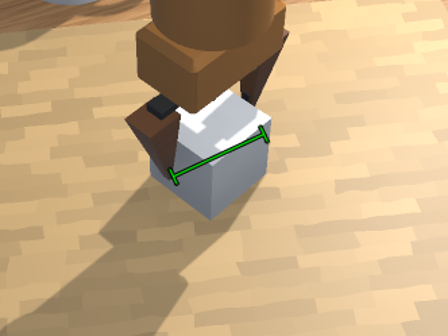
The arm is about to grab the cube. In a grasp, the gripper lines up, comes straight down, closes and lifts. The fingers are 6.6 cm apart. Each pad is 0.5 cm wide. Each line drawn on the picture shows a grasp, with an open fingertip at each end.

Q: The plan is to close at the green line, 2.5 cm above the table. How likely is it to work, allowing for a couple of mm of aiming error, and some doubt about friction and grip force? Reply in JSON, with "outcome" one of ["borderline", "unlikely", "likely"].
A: {"outcome": "likely"}
